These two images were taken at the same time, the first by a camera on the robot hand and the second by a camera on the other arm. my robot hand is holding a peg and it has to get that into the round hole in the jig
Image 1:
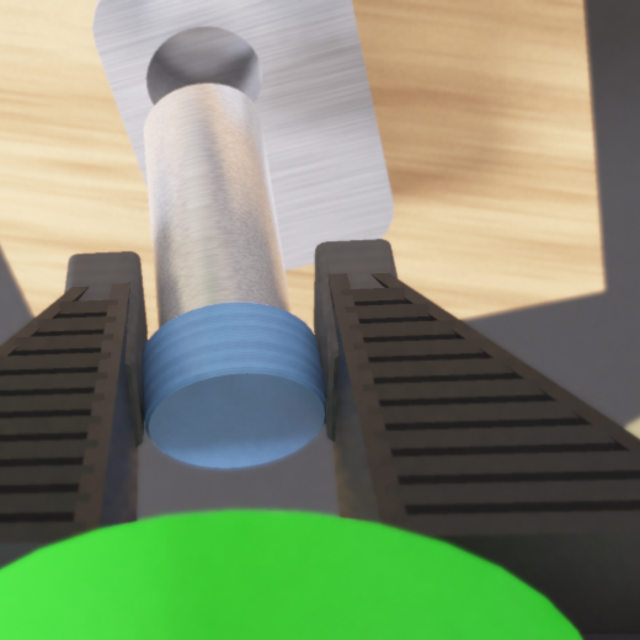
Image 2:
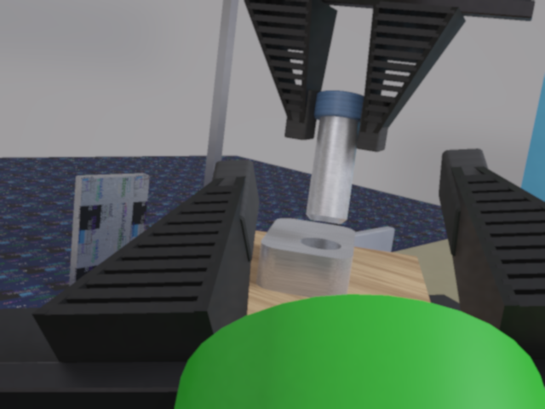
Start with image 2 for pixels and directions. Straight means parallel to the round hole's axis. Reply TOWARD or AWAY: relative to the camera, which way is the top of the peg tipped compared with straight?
AWAY
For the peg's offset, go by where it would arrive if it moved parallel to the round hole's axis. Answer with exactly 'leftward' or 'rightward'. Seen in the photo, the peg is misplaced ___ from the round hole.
rightward
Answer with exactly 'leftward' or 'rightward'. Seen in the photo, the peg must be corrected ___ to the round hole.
leftward
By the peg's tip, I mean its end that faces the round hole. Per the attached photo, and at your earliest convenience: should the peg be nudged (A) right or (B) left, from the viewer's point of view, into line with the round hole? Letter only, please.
B
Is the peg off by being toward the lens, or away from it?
Away from the lens, 1.0 mm.
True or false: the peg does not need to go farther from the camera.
True
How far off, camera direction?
1.0 mm too far from the camera.
